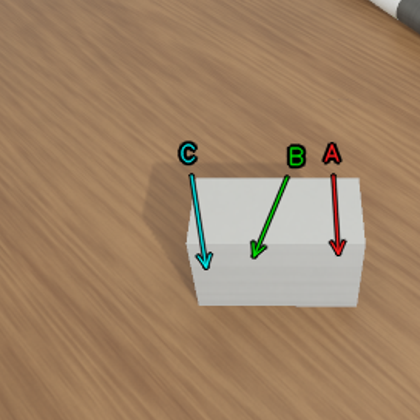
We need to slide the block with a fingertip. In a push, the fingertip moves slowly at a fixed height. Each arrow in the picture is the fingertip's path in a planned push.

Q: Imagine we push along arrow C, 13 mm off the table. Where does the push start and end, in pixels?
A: From [191, 175] to [206, 267]

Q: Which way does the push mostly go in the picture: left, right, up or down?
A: down

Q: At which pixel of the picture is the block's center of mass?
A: [277, 243]

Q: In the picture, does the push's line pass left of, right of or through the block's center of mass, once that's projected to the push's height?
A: Left of it

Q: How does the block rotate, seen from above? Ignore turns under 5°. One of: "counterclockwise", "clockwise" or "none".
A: counterclockwise
